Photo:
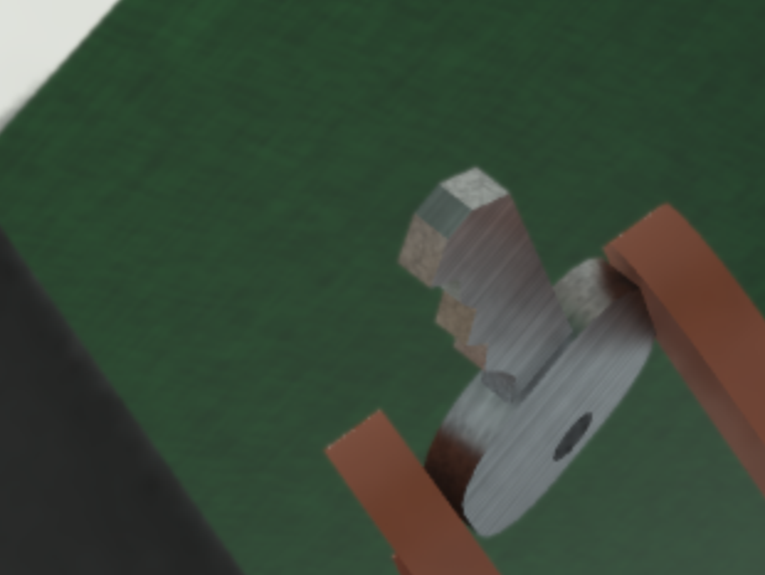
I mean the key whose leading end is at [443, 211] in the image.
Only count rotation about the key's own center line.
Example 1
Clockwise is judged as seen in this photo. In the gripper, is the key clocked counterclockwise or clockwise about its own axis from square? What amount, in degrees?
Counterclockwise, 14.8°

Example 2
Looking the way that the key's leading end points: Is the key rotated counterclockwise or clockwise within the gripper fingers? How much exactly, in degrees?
Clockwise, 14.8°
